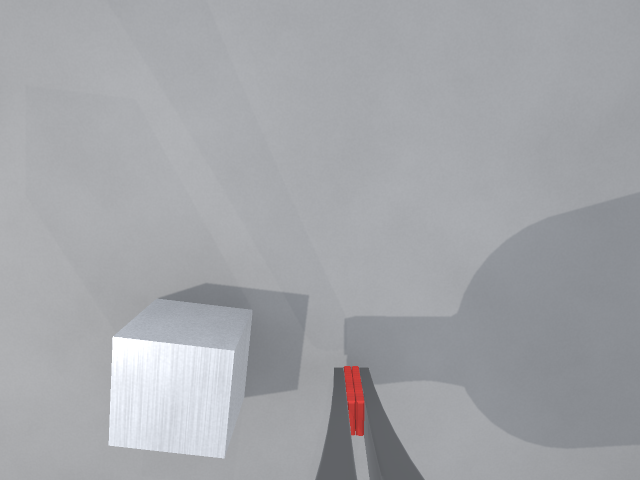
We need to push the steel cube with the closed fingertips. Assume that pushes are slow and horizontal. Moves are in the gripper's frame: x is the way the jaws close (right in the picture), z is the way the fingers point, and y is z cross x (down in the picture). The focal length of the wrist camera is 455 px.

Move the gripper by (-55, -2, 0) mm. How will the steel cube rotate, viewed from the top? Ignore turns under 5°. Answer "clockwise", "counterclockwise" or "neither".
clockwise
